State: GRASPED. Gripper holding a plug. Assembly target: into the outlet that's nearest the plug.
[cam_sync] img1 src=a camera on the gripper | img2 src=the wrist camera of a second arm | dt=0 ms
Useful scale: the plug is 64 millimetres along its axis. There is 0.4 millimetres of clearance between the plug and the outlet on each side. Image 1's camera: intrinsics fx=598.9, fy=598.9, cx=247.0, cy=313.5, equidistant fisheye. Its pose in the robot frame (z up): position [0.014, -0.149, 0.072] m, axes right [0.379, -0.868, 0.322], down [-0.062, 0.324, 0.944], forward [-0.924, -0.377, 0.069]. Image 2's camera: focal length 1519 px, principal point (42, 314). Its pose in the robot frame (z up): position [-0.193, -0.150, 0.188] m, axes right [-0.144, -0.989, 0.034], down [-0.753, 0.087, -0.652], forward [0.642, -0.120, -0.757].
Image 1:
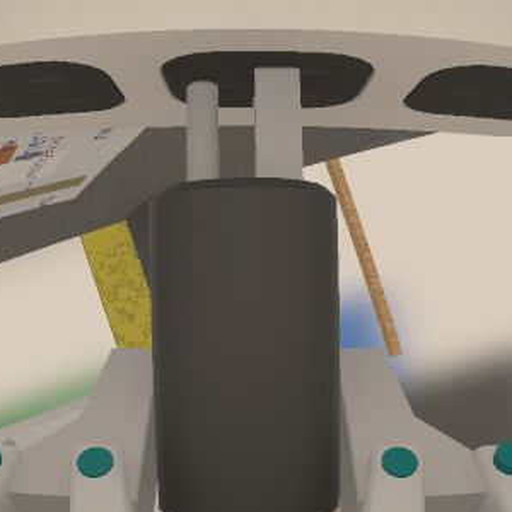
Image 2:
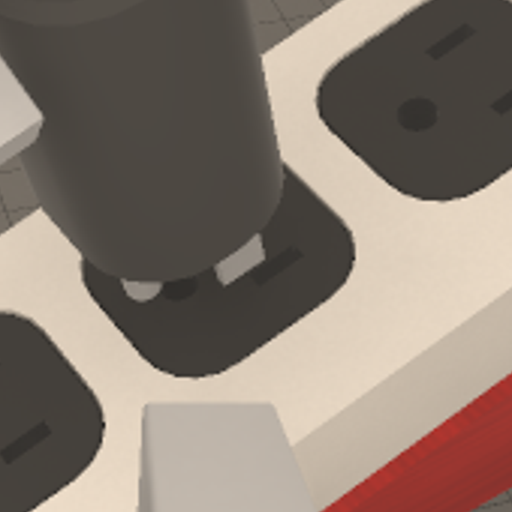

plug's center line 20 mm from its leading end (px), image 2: (152, 168)
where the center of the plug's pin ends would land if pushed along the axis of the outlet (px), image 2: (181, 264)
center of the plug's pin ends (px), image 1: (241, 83)

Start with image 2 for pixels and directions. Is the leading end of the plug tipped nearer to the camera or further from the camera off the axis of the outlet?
nearer

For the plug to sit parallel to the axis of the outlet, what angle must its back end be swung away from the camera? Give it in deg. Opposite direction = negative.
-3
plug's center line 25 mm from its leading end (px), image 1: (244, 245)
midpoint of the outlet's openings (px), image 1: (266, 84)
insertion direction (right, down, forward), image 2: [0.24, 0.49, 0.83]
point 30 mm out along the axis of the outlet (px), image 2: (175, 117)
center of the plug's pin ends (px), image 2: (181, 262)
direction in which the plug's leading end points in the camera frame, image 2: [0.25, 0.53, 0.81]
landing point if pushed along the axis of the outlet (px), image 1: (241, 80)
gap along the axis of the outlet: 0.0006 m
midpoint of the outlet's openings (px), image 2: (214, 256)

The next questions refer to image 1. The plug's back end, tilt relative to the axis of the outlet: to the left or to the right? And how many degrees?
1° right
